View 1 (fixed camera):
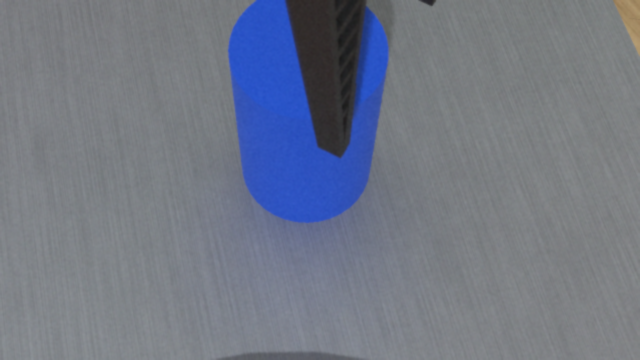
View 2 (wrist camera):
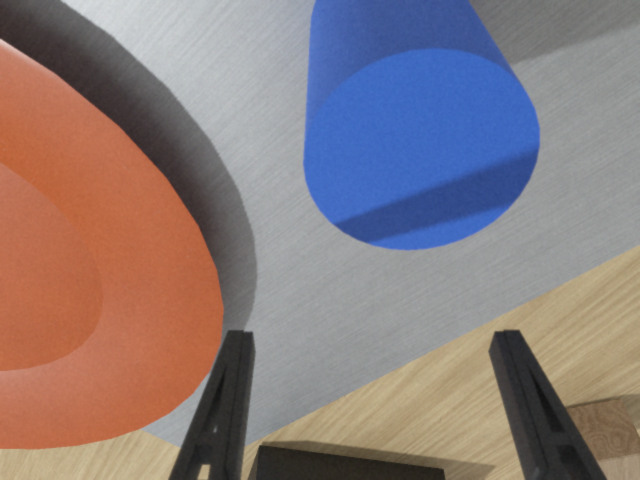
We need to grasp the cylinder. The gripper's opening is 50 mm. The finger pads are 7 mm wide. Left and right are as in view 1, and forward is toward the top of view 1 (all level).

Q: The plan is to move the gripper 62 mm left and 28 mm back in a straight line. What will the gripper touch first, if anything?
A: Nothing
